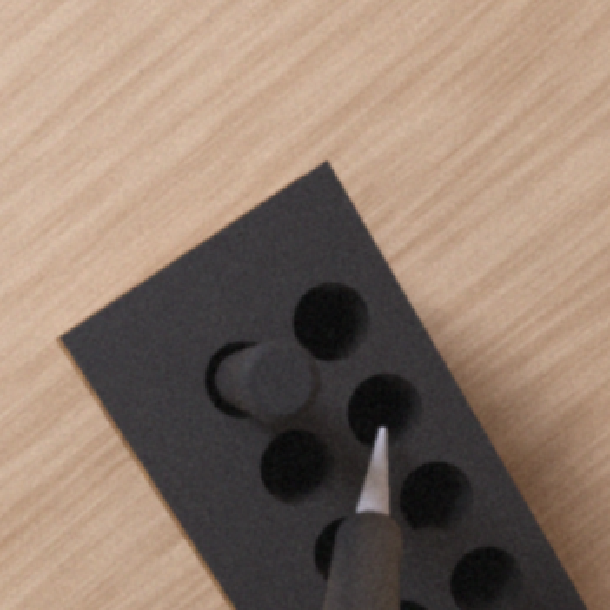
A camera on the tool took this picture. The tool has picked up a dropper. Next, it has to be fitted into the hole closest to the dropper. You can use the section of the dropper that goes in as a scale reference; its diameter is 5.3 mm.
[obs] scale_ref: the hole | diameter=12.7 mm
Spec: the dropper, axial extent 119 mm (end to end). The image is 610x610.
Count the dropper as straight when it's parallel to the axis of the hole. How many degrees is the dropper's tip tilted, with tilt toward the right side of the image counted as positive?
11°

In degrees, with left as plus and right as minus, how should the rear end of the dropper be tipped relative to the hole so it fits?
-11°

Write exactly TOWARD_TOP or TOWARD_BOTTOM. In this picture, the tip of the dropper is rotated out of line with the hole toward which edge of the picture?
TOWARD_TOP

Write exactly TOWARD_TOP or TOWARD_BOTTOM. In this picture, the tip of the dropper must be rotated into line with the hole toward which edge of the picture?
TOWARD_BOTTOM

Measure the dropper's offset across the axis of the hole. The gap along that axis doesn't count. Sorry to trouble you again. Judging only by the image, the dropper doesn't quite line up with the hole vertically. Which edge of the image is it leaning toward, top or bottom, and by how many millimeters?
Bottom, 2.9 mm

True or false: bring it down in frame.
False

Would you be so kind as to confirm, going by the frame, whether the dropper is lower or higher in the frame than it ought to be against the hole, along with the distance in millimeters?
Lower, 2.9 mm
